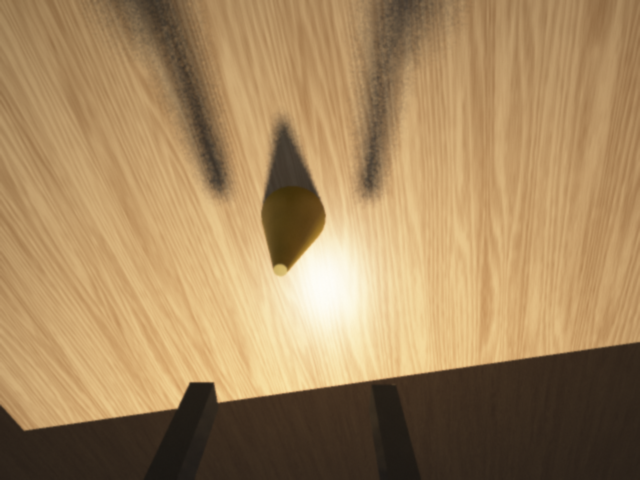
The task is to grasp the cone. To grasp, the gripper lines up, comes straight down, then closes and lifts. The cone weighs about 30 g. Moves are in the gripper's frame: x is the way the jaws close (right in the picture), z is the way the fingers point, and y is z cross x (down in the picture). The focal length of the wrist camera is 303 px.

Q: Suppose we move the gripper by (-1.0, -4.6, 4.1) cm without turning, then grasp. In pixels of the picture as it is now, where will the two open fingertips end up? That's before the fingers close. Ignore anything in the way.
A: (211, 251) and (344, 253)

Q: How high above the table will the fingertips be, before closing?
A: 4.8 cm

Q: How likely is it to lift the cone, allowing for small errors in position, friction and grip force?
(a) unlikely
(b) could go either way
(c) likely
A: c

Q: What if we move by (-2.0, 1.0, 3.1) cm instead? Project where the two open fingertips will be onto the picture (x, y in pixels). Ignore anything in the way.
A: (200, 355) and (322, 357)

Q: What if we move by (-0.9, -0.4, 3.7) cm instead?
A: (221, 326) and (343, 327)
